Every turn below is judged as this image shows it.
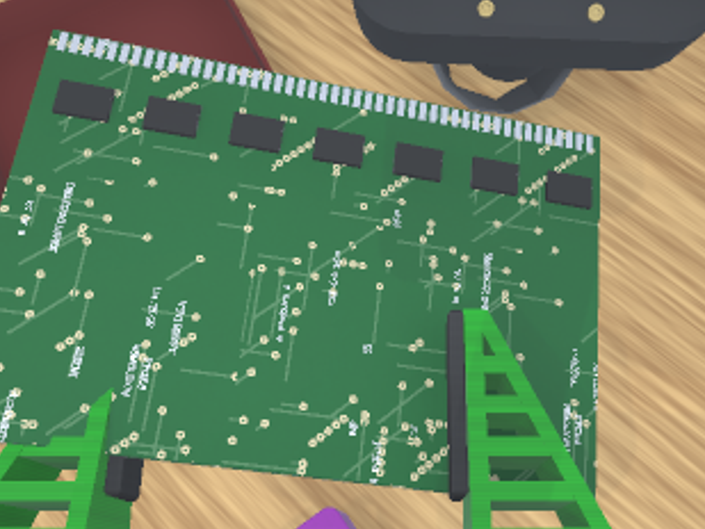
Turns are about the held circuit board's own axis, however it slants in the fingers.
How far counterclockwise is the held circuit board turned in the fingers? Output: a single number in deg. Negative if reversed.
-10.7
